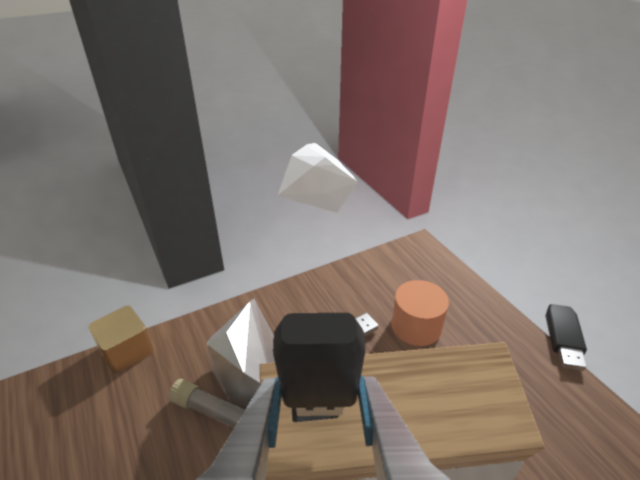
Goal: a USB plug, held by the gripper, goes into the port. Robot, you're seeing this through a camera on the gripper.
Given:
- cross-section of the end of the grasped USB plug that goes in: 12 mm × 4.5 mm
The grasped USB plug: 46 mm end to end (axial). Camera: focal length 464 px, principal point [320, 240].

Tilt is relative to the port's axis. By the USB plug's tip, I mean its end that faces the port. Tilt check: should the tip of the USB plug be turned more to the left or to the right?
left

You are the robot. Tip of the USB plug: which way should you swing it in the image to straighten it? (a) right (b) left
b

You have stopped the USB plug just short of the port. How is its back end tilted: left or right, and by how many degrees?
Left, 1.7°

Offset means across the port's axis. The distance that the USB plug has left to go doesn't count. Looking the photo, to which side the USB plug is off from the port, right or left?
Right

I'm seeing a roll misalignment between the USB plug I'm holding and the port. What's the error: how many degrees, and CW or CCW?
5.1° CW

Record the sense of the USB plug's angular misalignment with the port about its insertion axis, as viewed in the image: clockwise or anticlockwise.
clockwise
